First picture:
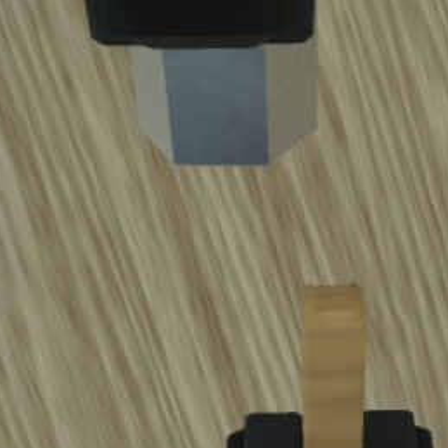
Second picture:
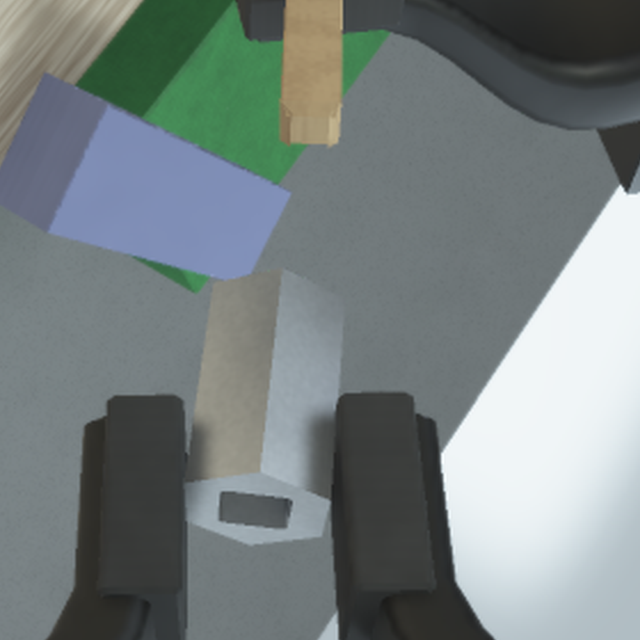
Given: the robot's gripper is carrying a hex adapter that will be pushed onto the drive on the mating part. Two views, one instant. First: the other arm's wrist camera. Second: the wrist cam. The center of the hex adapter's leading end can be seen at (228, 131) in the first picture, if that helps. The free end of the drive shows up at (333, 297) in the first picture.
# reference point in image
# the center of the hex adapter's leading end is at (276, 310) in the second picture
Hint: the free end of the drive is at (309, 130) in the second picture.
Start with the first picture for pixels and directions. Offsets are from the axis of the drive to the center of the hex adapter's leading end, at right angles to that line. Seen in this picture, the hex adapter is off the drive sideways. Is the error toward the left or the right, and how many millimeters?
Toward the left, 9.1 mm

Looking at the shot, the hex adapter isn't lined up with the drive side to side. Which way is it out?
Left

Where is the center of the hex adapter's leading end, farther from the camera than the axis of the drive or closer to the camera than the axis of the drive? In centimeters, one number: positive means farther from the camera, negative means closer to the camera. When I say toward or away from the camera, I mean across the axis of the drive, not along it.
0.26

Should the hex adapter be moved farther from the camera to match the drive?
No

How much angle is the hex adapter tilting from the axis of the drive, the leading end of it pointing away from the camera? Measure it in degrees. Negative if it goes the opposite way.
-3

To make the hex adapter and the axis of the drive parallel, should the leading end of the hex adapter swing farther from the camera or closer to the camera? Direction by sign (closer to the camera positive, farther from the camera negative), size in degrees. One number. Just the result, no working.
-3

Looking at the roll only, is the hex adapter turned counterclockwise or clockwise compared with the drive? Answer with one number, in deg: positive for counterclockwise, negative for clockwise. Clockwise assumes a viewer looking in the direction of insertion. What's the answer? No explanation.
-4

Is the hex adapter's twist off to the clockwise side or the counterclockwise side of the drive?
clockwise

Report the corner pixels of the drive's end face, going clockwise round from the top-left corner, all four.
(305, 282), (357, 280), (361, 313), (308, 315)

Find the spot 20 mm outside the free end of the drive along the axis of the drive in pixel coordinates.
(334, 109)

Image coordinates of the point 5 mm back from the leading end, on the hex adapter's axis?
(224, 75)

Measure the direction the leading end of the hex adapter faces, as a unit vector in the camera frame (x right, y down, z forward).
[0.01, 0.75, 0.66]

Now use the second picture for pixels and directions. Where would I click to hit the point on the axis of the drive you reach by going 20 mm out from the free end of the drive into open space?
(304, 283)

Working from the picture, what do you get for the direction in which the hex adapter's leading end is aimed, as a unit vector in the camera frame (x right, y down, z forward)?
[0.10, -0.83, 0.55]

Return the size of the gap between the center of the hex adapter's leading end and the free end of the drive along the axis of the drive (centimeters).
1.69 cm

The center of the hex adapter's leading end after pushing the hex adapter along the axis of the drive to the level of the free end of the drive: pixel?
(282, 186)

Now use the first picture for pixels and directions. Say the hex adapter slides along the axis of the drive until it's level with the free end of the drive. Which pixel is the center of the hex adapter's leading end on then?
(240, 284)
